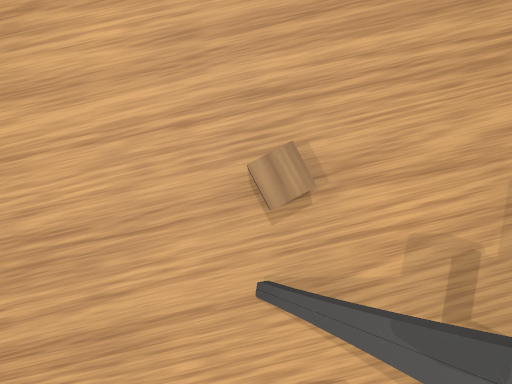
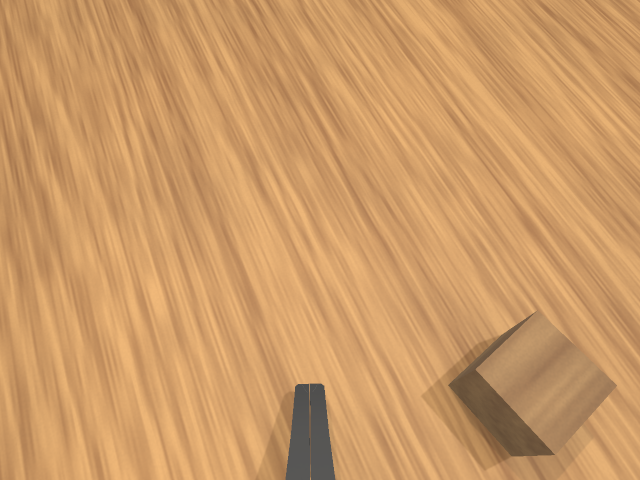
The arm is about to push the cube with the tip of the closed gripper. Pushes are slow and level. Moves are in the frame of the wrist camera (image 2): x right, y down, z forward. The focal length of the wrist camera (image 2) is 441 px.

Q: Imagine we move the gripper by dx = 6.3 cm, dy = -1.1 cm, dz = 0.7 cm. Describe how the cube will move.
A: It slides, and turns clockwise by about 35° (seen from above).

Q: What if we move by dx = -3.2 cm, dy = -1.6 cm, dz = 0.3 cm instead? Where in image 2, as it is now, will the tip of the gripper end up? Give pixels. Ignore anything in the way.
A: [204, 337]

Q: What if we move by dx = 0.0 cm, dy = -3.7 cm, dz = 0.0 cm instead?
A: [310, 265]

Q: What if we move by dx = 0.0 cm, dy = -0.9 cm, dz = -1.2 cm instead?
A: [308, 374]

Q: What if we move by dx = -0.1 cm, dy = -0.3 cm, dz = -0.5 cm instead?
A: [304, 387]
